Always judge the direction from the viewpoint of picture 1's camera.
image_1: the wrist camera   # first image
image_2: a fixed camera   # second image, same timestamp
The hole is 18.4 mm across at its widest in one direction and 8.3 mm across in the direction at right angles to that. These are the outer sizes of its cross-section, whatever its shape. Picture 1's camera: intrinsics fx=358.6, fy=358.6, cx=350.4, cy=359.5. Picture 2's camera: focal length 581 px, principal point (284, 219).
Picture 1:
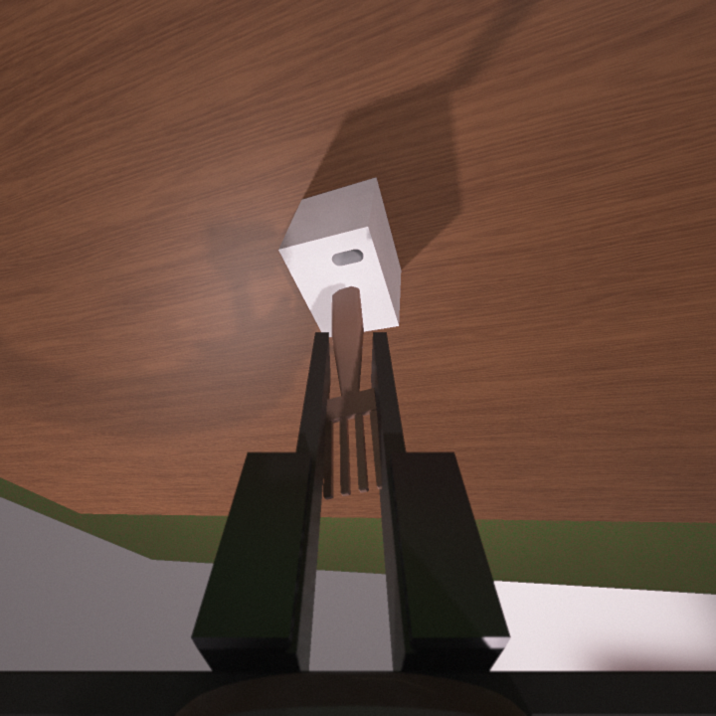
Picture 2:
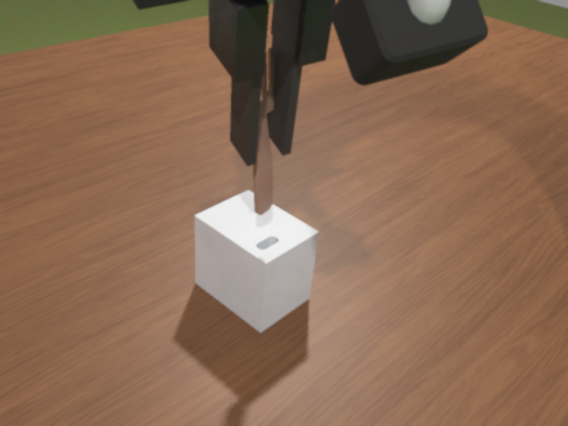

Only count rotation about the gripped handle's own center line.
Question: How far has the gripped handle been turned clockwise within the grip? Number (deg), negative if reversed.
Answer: -18

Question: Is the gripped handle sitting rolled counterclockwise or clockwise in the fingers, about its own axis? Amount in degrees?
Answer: Counterclockwise, 18 degrees
